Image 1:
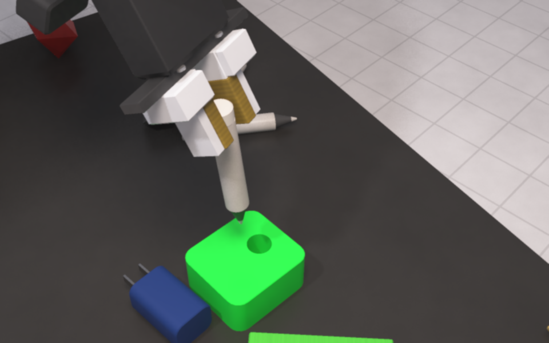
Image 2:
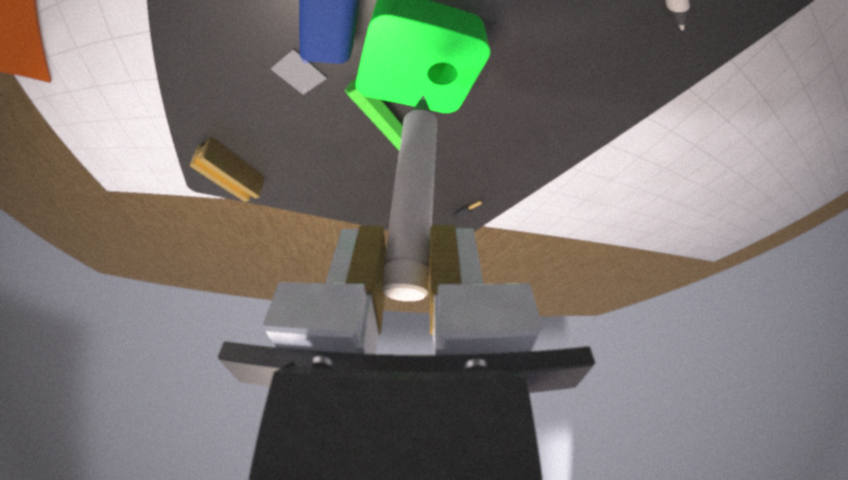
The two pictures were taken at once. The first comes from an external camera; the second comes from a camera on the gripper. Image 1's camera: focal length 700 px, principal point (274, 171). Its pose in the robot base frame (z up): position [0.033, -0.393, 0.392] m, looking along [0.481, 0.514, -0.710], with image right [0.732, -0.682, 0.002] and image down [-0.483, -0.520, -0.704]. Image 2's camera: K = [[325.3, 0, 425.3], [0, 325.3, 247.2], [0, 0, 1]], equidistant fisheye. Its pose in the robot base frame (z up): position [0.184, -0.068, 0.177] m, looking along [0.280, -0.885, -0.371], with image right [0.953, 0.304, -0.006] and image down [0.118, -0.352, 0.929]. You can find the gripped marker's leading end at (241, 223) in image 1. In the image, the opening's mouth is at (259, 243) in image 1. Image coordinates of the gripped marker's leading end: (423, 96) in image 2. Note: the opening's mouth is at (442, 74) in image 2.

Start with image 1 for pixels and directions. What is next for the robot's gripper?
Tilt the gripped marker's back end 5° right, pivoting on its leading end. Shift the gripped marker 11.3 mm right and 4.8 mm farther from the camera. Then push it straight in.
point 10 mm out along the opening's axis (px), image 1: (259, 234)
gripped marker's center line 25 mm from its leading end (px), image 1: (236, 196)
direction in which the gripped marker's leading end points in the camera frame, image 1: [0.09, 0.70, 0.71]
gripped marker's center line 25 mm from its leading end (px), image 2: (419, 131)
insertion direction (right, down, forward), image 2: [0.01, -0.93, 0.37]
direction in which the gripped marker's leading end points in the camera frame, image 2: [0.06, -0.90, 0.44]
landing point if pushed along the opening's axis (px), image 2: (423, 64)
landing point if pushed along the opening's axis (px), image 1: (242, 250)
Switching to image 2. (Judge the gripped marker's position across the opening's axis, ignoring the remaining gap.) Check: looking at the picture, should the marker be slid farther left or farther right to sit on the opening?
Farther right
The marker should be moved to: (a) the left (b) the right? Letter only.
b
